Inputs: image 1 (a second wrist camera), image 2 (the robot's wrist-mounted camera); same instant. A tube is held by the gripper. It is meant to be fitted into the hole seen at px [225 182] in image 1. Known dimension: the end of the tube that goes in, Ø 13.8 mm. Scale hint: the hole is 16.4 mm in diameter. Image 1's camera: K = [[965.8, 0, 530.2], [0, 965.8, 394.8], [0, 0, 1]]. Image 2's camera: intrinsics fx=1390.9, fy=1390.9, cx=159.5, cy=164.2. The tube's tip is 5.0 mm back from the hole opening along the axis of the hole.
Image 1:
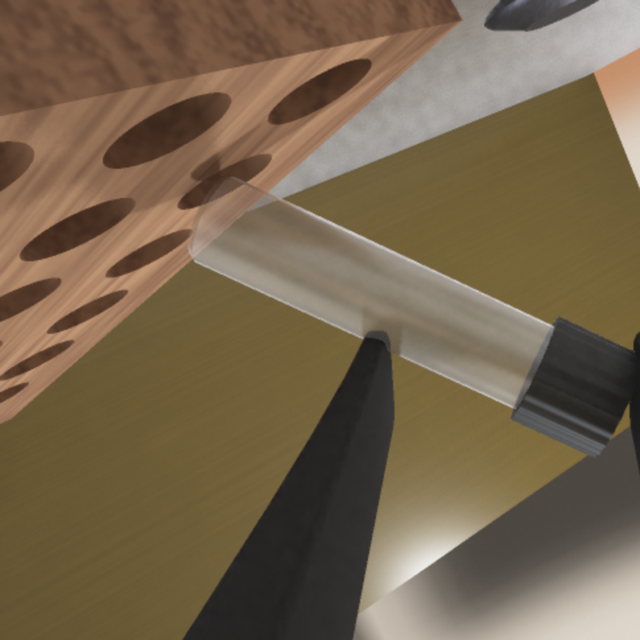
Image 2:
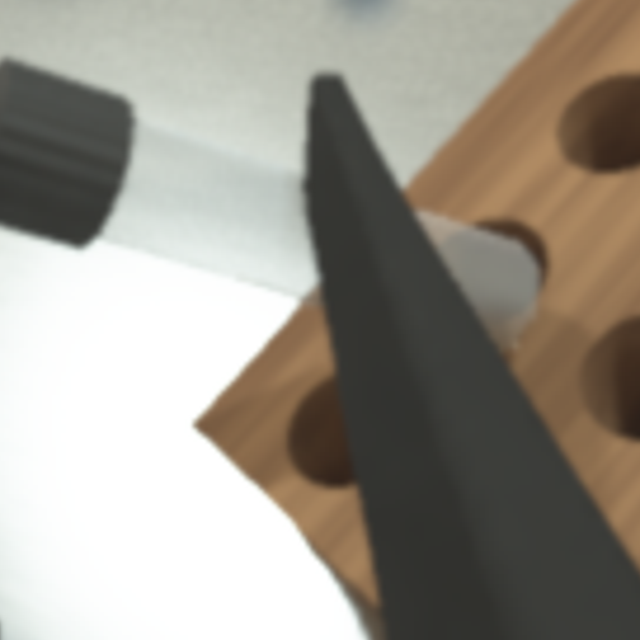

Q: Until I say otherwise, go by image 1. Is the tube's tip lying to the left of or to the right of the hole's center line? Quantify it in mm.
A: 5 mm left

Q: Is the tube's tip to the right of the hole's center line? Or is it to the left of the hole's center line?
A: left

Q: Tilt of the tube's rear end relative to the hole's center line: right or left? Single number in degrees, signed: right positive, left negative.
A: 33.4

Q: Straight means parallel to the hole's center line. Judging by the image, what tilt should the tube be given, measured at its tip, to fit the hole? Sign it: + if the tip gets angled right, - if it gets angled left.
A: 33.4°

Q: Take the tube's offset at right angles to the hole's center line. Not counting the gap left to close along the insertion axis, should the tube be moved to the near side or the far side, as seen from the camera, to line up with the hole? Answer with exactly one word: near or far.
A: far

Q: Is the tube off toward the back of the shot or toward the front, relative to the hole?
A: Toward the front

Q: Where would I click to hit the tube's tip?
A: [209, 217]

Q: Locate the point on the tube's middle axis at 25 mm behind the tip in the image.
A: [366, 289]

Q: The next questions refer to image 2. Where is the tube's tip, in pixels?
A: [506, 300]

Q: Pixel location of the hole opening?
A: [485, 272]

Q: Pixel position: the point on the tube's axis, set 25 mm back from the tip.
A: [325, 244]

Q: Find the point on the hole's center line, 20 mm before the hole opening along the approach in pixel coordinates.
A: [425, 181]

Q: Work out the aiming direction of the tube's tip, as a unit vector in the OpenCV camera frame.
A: [0.90, 0.29, 0.33]

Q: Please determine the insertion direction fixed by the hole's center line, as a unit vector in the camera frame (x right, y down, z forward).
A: [0.50, 0.58, 0.65]

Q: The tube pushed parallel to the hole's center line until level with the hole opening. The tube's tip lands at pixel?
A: [520, 322]

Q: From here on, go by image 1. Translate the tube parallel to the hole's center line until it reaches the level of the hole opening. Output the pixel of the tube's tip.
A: [190, 187]
